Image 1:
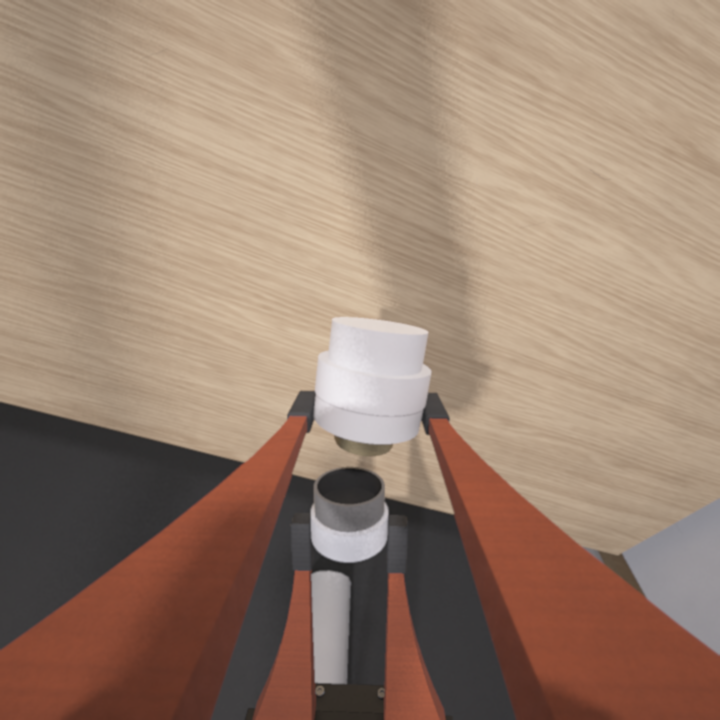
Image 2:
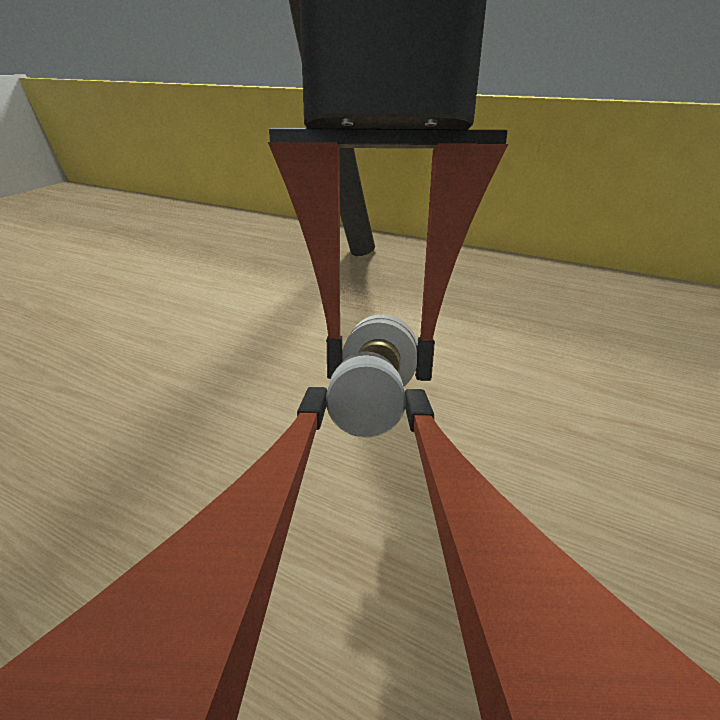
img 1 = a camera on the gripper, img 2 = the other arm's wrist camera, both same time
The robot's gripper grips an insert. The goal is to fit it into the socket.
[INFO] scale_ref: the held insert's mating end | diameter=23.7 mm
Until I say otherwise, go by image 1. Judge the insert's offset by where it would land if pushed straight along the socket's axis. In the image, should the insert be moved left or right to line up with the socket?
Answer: Left

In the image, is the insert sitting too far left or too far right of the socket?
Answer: Right

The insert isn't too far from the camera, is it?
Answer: No, it isn't.

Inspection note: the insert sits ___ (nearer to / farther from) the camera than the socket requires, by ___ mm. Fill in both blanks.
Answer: Nearer to, 2.2 mm

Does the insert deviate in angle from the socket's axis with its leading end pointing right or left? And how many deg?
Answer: 7° left

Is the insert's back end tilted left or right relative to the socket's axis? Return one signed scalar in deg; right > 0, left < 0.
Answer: 7
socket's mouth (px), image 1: (349, 484)
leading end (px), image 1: (363, 442)
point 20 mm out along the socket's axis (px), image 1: (349, 439)
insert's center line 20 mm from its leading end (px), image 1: (370, 394)
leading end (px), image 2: (377, 365)
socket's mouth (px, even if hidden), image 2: (366, 382)
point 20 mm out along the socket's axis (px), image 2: (366, 368)
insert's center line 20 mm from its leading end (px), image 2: (380, 354)
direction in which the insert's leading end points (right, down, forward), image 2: [-0.14, 0.28, -0.95]
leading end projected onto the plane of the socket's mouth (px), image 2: (378, 378)
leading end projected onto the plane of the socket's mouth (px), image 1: (362, 487)
